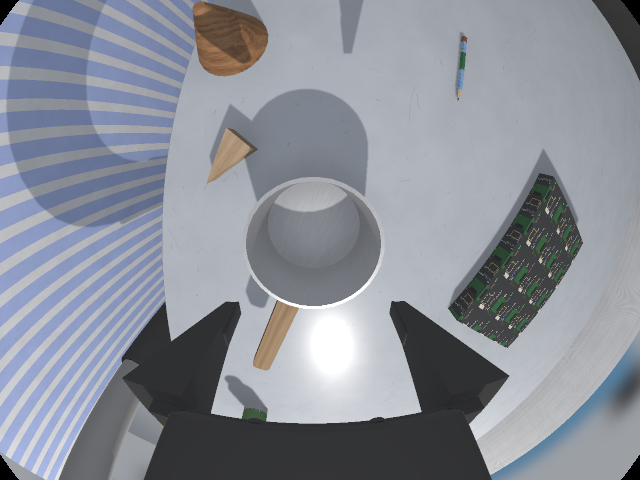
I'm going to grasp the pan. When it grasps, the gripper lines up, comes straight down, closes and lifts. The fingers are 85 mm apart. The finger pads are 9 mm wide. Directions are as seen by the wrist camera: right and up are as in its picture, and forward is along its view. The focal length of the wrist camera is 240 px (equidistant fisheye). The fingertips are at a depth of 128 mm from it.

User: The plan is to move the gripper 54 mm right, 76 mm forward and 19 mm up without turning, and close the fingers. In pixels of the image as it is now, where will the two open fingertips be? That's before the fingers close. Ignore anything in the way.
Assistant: (330, 262) and (422, 260)

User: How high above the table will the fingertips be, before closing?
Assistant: 71 mm

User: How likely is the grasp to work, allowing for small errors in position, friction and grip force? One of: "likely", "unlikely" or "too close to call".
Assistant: unlikely

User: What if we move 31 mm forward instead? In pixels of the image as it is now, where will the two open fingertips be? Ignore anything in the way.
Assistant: (254, 295) and (377, 294)

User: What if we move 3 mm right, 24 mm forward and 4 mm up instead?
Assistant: (256, 292) and (384, 291)

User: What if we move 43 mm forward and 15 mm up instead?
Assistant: (258, 272) and (374, 272)

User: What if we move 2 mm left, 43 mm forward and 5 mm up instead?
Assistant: (255, 284) and (371, 284)
